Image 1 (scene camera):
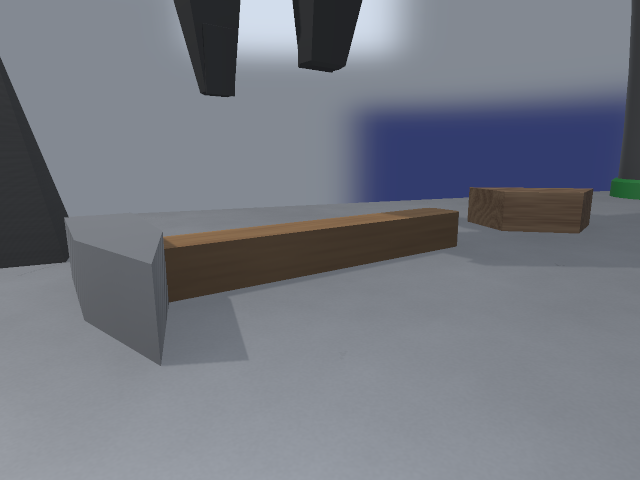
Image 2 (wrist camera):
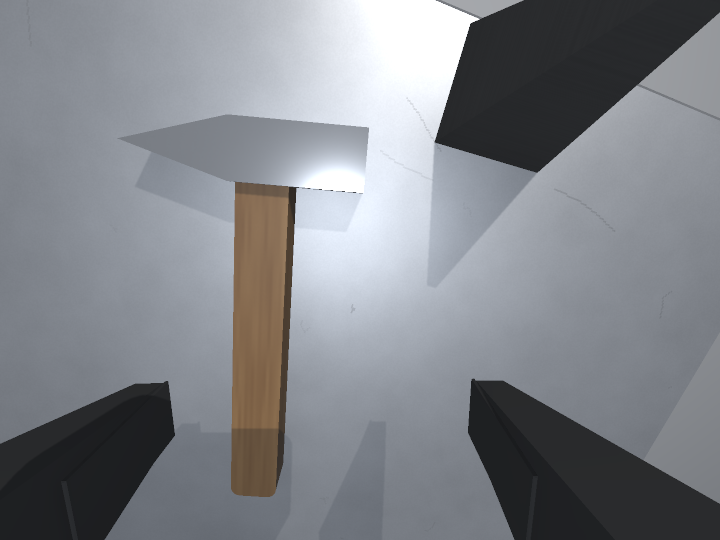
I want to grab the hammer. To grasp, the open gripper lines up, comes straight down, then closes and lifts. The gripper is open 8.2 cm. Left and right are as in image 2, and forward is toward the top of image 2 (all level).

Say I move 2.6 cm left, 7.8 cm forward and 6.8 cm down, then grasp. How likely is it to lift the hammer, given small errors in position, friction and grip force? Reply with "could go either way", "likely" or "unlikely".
unlikely

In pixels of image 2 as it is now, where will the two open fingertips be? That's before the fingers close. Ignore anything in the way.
[172, 145] and [368, 145]
